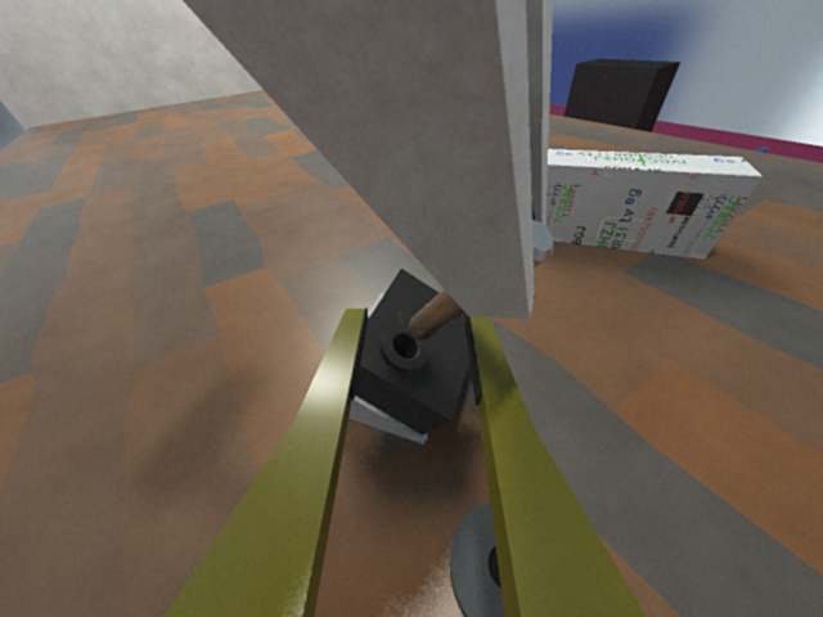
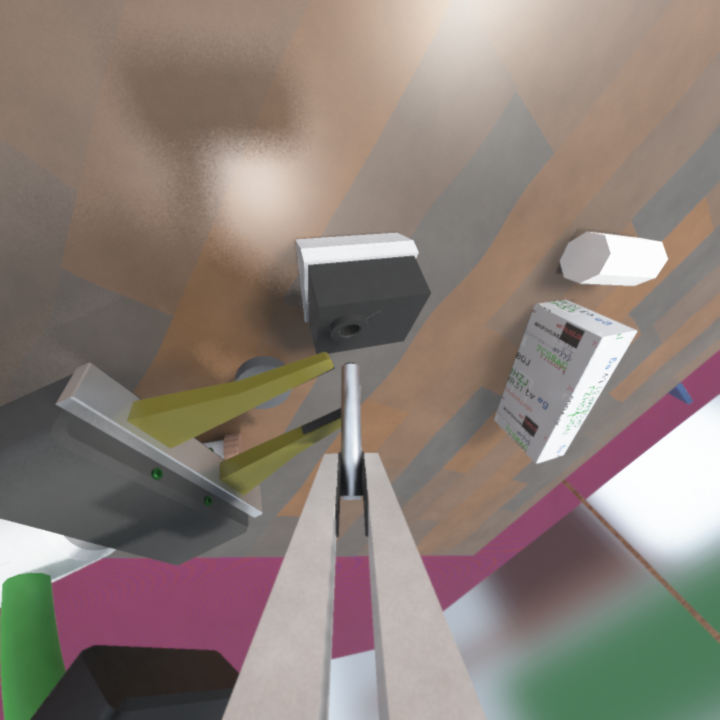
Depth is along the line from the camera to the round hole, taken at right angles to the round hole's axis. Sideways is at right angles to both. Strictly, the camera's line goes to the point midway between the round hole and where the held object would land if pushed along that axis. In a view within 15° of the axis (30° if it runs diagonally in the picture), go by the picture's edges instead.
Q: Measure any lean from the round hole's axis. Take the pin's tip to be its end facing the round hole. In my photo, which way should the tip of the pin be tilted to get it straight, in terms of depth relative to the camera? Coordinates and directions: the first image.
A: Toward the camera

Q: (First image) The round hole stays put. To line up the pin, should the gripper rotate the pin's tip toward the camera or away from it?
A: Rotate the tip 13° toward the camera.

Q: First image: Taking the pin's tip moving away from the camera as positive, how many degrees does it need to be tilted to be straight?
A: -13°

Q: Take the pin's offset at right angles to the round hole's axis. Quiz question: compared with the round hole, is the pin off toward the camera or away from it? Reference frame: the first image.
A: Toward it

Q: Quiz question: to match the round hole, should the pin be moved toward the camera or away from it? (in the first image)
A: Away from it
